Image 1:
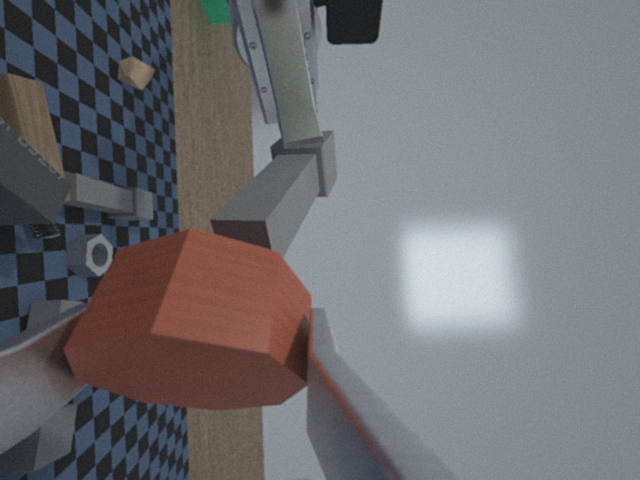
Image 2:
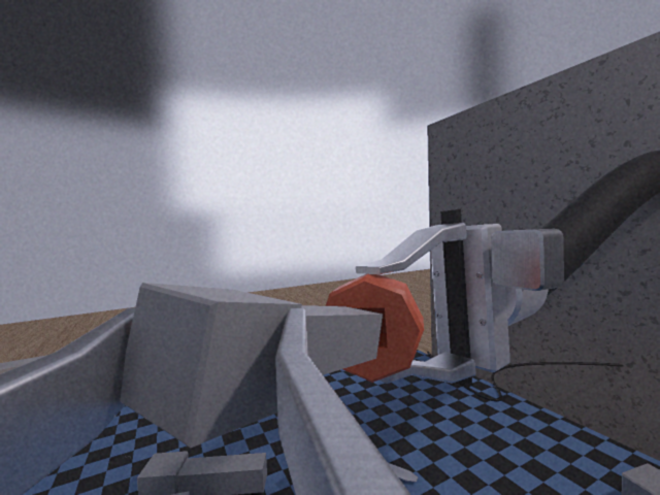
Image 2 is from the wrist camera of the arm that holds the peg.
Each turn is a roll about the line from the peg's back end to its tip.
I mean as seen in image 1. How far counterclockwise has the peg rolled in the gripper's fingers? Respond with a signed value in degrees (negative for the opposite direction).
10
